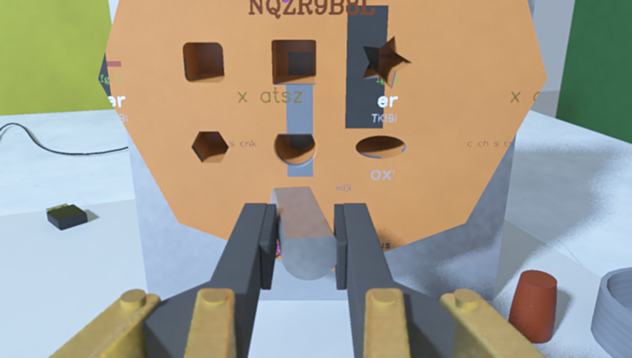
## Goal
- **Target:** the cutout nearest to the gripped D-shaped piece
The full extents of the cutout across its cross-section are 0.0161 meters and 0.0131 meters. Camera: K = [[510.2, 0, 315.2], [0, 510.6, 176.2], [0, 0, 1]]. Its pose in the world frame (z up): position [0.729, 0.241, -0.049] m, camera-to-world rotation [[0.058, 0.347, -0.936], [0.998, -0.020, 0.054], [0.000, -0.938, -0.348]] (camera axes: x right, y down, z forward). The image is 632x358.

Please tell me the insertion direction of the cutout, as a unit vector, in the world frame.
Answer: [-1.00, 0.06, 0.00]
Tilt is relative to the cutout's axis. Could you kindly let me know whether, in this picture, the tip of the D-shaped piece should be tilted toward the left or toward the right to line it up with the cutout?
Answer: The tip should be tilted toward the right.
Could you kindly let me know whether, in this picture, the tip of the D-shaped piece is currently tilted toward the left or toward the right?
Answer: The tip is tilted toward the left.
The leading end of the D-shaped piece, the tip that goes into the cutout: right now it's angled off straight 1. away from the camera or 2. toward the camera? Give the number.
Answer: 1
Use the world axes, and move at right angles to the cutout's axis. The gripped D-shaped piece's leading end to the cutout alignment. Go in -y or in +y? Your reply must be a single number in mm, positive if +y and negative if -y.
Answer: -0.2
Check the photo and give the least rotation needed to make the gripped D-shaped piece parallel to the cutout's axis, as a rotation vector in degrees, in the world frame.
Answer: [0, 7, -8]
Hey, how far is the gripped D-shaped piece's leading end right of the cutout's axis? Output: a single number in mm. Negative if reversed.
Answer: 1.0
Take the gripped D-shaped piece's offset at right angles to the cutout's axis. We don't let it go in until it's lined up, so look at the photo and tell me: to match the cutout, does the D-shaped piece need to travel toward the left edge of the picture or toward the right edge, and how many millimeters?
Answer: Toward the left edge, 1.0 mm
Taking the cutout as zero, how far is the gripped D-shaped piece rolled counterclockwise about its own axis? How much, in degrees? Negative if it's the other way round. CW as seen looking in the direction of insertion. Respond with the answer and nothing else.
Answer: 0
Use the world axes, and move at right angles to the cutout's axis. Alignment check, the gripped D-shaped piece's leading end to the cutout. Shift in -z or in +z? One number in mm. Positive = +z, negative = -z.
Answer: 6.1
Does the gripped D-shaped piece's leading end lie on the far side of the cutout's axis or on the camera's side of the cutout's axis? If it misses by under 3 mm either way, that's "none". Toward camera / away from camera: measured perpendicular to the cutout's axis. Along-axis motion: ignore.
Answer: far side
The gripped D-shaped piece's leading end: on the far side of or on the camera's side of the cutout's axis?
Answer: far side
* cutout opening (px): (295, 147)
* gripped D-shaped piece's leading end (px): (291, 198)
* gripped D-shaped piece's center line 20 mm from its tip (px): (298, 217)
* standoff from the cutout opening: 38.2 mm
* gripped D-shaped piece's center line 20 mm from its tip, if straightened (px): (289, 225)
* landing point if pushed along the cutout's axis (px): (296, 161)
